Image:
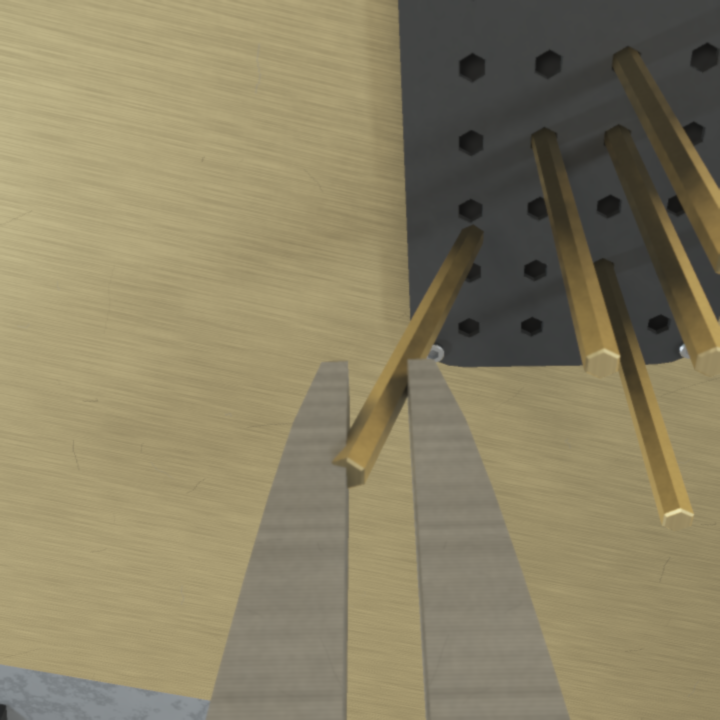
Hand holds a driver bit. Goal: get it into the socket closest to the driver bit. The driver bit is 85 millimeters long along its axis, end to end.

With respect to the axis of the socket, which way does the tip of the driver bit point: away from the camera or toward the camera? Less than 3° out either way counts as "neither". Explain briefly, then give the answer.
Tip at (472, 235)
50 mm back along its center line: (413, 349)
If it were straight, that would be at (485, 381)
The difference has a component of 32.0 px toward the camera
At about 4.73 px/mm, that's 32.0 / 4.73 = 6.8 mm
Its back end leans asin(6.8 / 50) = 8° that way, so its tip points away from the camera
Answer: away
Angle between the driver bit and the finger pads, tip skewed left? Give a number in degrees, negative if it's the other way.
-17
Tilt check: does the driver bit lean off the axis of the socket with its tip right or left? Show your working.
Tip at (472, 235)
50 mm back along its center line: (413, 349)
If it were straight, that would be at (485, 381)
The difference has a component of 68.4 px left
At about 5.99 px/mm, that's 68.4 / 5.99 = 11.4 mm
Its back end leans asin(11.4 / 50) = 13° that way, so its tip points right
Answer: right
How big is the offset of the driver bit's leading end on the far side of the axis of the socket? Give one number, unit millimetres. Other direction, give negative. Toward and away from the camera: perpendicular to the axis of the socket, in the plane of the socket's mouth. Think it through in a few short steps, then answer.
Tip at (472, 235), socket at (470, 211)
Gap along the axis ≈ 12.6 mm
Pushed straight in, it lands at (470, 207)
Its miss has a component of 3.4 px toward the camera
Scale that way ≈ 3.97 px/mm
Offset = 3.4 / 3.97 = 0.9 mm
Answer: -0.9
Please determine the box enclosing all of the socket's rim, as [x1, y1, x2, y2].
[458, 199, 482, 222]
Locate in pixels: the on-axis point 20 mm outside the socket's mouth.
(474, 256)
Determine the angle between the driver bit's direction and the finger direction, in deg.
21
